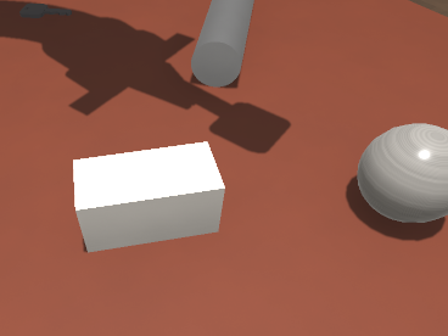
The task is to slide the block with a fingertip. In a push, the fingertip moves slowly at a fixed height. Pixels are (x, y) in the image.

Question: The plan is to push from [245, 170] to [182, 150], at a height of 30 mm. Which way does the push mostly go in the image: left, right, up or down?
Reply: left

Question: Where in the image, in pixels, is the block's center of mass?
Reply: [147, 197]

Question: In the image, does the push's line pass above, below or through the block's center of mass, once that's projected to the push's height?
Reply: Above it

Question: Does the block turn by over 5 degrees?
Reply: Yes.
